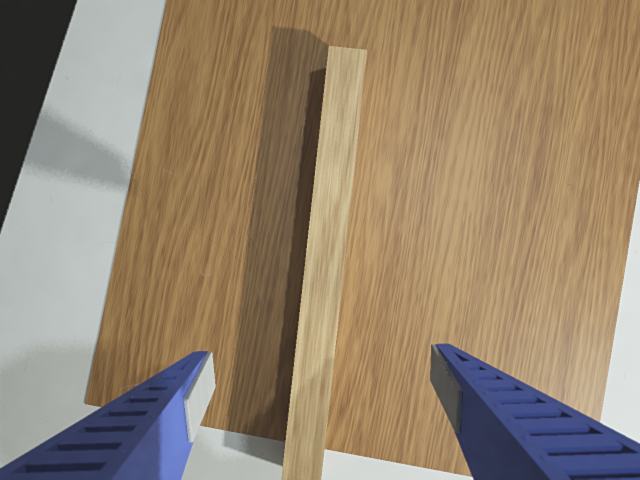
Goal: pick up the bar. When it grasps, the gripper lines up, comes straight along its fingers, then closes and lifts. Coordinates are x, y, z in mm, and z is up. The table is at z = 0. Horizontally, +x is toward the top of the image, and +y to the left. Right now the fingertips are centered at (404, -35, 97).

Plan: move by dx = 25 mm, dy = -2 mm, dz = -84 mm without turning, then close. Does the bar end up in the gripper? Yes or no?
Yes

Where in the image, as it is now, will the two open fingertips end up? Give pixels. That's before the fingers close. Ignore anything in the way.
(259, 273) and (389, 269)

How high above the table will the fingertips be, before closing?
13 mm
